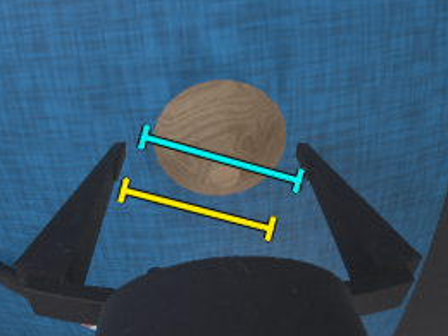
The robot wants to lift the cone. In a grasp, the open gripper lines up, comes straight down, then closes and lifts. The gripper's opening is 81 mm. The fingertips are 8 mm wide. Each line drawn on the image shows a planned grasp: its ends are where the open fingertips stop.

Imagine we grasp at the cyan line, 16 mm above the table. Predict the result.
It slips out of the fingers as they lift.
